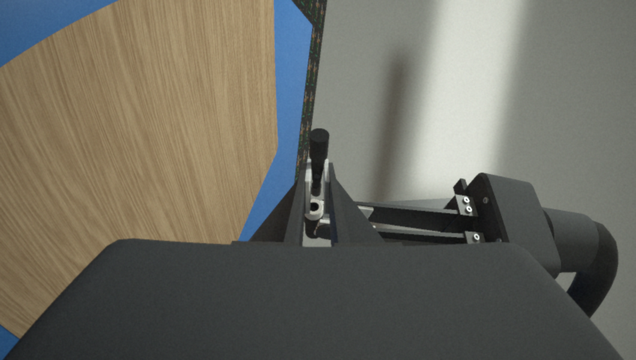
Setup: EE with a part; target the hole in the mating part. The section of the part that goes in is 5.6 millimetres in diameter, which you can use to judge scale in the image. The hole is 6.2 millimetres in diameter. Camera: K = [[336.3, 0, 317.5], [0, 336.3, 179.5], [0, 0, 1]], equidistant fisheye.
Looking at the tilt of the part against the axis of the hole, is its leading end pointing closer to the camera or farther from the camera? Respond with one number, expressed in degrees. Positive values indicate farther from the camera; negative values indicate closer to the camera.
2

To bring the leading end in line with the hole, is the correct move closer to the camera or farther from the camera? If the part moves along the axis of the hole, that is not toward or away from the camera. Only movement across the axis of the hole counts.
closer

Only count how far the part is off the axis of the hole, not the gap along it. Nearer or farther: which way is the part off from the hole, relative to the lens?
Farther

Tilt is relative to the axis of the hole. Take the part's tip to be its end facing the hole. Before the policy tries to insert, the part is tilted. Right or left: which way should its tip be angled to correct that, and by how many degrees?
Right, 2 degrees

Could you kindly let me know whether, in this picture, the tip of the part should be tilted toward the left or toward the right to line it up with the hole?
The tip should be tilted toward the right.

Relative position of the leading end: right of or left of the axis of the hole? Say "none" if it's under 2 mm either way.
none

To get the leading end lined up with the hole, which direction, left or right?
left

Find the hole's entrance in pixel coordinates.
(313, 206)

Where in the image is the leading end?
(315, 192)

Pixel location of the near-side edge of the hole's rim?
(313, 211)

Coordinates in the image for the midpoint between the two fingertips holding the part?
(317, 172)

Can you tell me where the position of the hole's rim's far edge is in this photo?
(313, 202)

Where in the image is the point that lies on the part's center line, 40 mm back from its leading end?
(318, 145)

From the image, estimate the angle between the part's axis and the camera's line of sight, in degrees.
34°

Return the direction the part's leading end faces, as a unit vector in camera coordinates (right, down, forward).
[-0.04, 0.59, 0.80]

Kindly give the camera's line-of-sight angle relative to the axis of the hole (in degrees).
34°

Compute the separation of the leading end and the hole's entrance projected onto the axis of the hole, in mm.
9.7 mm

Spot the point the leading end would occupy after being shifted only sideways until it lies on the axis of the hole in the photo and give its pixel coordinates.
(313, 197)

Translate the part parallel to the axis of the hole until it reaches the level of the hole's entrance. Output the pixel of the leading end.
(315, 202)

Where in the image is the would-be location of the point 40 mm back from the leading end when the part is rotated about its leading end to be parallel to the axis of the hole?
(316, 143)
